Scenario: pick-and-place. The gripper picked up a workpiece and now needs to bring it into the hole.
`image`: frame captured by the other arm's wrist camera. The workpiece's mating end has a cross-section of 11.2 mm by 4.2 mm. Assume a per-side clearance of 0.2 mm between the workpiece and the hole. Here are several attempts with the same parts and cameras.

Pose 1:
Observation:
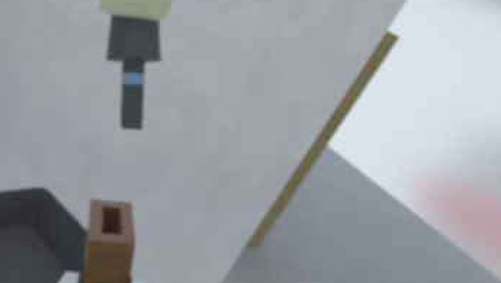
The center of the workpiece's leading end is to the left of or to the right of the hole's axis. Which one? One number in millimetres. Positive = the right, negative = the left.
1.5
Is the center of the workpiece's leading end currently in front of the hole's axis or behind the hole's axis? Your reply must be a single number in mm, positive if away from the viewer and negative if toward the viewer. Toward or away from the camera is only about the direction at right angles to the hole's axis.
-1.9
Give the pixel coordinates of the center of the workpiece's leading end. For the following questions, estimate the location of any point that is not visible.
(130, 127)
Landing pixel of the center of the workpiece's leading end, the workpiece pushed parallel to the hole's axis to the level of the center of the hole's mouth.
(117, 225)

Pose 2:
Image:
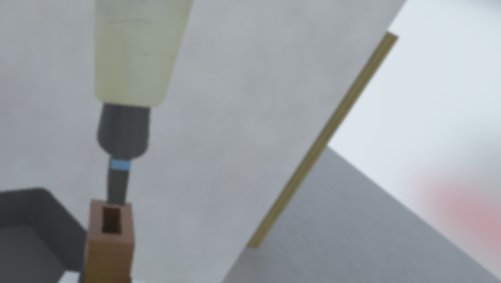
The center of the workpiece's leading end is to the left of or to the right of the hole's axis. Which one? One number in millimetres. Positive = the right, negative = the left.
0.0
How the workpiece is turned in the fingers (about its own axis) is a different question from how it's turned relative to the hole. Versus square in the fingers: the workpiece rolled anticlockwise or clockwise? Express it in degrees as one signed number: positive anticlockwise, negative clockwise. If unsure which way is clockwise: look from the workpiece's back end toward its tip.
0
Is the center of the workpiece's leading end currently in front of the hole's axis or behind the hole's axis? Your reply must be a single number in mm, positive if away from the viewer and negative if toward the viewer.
0.0
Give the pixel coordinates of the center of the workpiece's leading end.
(115, 193)
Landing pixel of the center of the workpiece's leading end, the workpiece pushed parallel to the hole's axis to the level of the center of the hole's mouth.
(111, 220)

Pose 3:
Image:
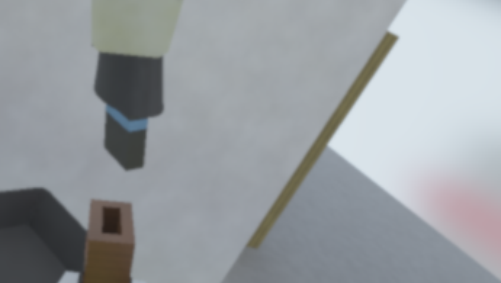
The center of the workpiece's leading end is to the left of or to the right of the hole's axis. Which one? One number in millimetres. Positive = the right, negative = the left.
0.7
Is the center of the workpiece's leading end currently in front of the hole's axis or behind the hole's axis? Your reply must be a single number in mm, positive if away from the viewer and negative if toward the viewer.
-4.8
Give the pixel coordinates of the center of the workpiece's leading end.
(123, 157)
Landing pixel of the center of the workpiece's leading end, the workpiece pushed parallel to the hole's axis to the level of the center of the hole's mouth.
(113, 231)

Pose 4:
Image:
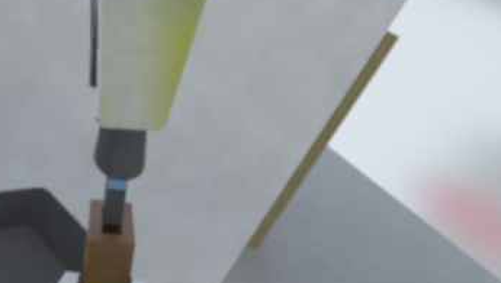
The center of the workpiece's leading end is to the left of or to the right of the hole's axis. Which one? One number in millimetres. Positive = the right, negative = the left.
-0.1
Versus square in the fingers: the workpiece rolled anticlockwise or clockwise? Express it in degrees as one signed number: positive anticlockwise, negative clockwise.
-5
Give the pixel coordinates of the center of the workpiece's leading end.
(112, 211)
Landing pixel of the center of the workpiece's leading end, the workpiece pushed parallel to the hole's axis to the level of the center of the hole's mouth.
(111, 219)

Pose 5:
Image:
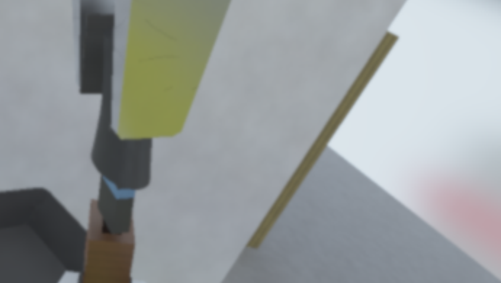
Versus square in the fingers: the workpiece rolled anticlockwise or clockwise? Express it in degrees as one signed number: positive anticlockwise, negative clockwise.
0
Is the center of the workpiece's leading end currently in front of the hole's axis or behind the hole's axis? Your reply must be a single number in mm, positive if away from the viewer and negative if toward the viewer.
-3.7
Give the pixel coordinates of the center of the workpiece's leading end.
(112, 220)
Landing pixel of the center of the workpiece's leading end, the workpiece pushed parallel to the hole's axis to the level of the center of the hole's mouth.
(111, 228)

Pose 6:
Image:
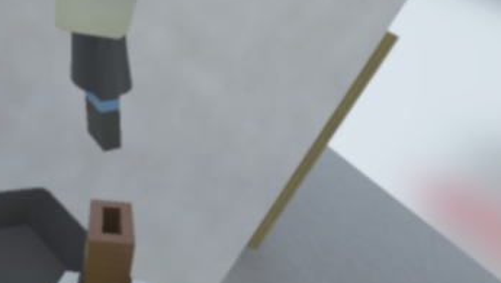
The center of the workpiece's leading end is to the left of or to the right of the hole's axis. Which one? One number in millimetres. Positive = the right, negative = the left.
-4.1
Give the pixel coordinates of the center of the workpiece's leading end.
(104, 140)
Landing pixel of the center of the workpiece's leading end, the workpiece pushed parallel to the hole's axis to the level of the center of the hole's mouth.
(95, 218)
